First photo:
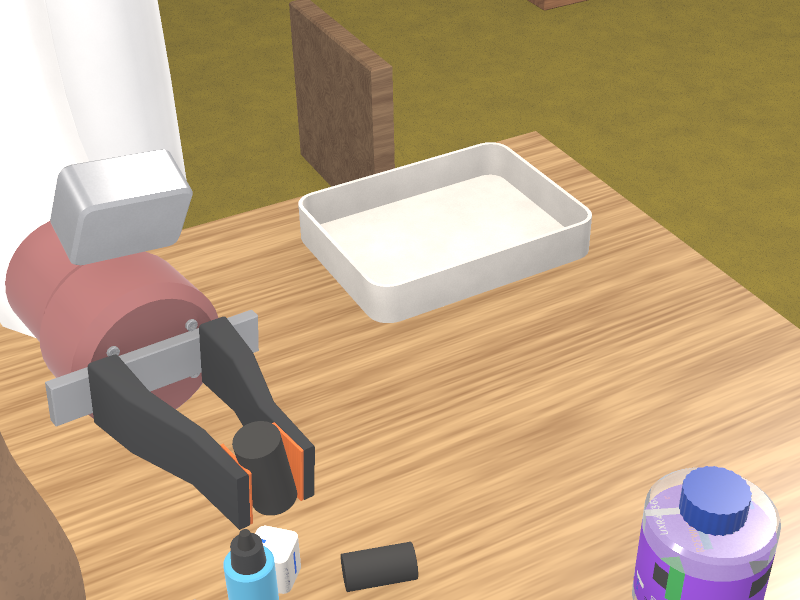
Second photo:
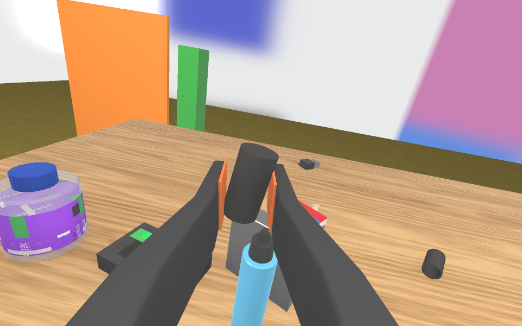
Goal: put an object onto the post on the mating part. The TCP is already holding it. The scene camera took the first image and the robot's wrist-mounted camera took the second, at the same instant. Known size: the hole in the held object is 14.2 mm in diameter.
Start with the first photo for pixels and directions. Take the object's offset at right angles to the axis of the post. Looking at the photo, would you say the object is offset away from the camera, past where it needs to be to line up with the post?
Yes

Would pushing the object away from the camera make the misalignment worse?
Yes

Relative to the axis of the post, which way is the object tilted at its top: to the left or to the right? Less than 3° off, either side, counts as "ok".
Left

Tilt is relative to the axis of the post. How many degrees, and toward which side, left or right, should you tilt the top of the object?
7 degrees, right

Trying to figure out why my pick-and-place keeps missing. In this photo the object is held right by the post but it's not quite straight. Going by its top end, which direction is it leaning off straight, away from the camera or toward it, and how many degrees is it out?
Toward the camera, 5°

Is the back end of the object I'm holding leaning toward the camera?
Yes.
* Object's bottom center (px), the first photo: [274, 497]
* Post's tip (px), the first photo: [244, 533]
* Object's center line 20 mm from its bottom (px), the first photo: [263, 461]
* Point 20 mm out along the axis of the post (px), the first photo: [239, 493]
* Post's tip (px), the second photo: [265, 230]
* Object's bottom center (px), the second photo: [239, 212]
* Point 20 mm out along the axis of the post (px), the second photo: [272, 195]
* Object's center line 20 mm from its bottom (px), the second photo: [251, 175]
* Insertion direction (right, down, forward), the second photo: [-0.16, 0.91, 0.39]
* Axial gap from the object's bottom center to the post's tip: 8.9 mm
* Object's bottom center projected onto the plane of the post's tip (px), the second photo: [237, 227]
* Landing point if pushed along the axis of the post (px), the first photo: [276, 514]
